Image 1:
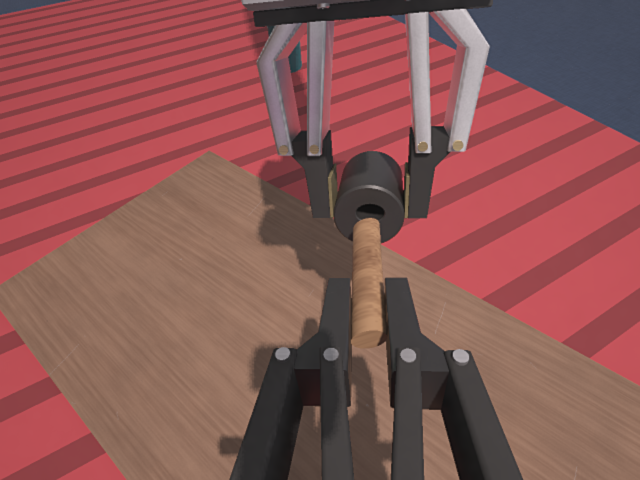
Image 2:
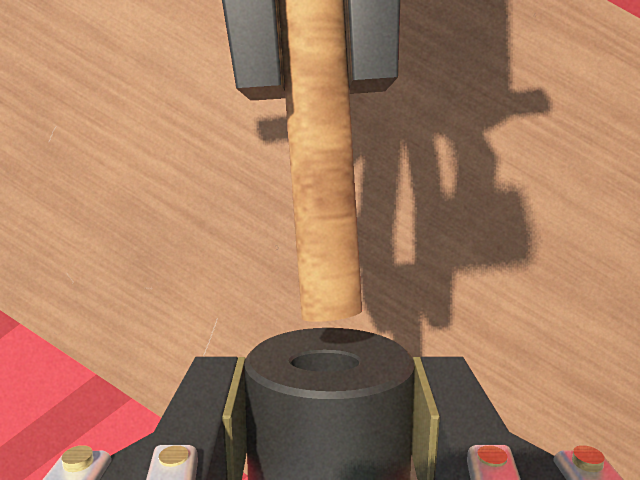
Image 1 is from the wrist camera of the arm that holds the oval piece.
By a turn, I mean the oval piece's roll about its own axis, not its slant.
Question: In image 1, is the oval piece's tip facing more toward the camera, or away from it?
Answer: away
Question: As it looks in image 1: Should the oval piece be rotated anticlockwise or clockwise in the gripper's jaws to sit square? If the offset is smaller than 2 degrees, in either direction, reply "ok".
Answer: clockwise
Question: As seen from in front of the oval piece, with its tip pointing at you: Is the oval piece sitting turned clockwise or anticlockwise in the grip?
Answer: clockwise
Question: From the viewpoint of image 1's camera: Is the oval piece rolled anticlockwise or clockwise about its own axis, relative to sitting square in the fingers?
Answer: anticlockwise
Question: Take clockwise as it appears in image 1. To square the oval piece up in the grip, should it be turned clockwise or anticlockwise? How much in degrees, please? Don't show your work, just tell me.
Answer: clockwise, 28 degrees
